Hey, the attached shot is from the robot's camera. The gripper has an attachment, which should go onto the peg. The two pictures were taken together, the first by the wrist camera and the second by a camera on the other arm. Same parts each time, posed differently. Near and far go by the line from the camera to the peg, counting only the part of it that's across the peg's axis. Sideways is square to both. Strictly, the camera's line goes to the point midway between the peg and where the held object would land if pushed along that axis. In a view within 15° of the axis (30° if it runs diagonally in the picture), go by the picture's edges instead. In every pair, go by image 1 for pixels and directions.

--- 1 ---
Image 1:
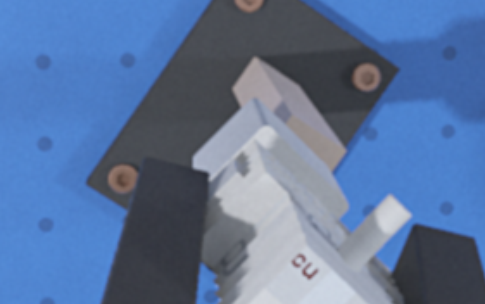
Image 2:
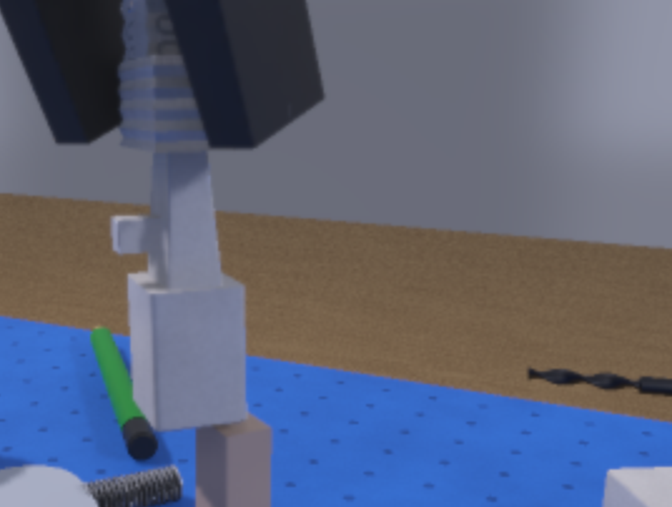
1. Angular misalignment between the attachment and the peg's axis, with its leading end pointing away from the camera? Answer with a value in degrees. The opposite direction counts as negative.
2
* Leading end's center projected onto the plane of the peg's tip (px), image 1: (260, 163)
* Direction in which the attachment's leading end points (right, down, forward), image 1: [-0.11, -0.08, 0.99]

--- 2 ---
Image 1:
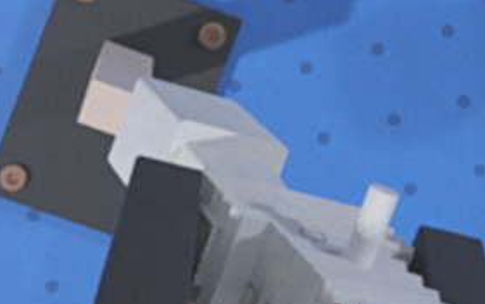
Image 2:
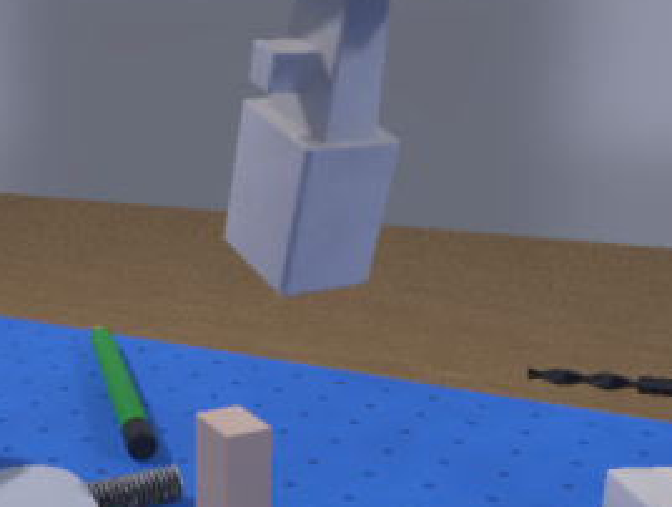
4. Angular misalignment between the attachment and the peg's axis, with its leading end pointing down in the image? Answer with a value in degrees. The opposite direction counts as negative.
-8
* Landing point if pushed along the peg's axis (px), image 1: (171, 99)
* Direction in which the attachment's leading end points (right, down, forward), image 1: [-0.39, -0.21, 0.90]

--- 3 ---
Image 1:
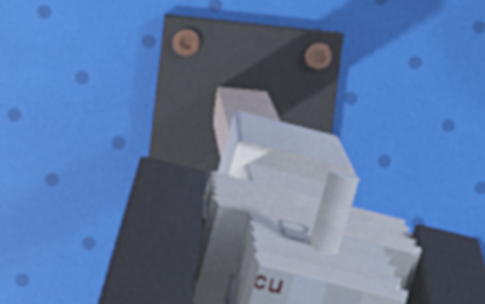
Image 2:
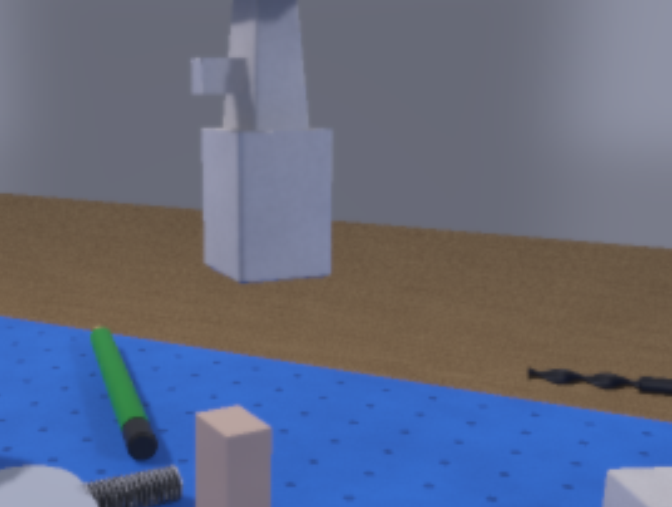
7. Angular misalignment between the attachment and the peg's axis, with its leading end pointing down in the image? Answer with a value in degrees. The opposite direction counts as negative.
0
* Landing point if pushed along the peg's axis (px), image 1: (263, 134)
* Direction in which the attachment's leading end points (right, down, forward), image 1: [-0.07, -0.08, 0.99]

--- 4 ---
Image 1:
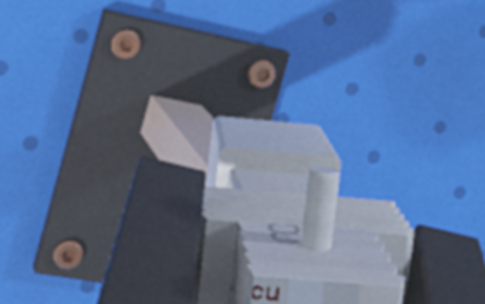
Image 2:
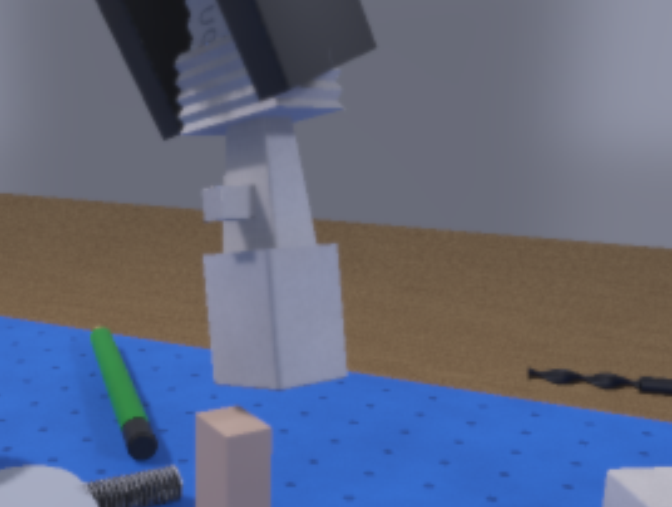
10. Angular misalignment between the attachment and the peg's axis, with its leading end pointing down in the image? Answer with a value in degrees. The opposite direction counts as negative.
5
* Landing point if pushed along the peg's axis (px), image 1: (253, 155)
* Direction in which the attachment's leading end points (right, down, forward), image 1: [-0.11, -0.08, 0.99]

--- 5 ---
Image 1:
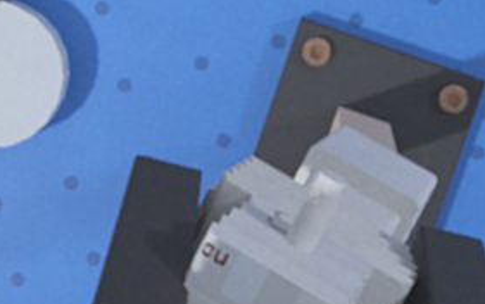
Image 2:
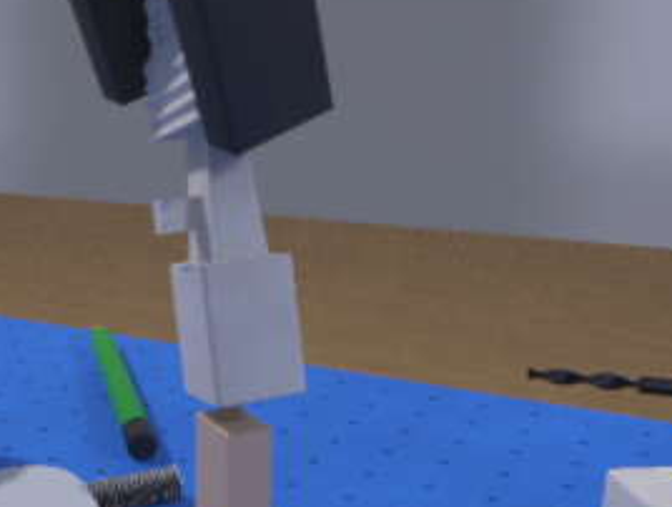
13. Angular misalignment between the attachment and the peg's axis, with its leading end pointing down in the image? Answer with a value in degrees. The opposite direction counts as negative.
2
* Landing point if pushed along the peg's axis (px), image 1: (368, 183)
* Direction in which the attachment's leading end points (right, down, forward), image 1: [0.23, -0.01, 0.97]
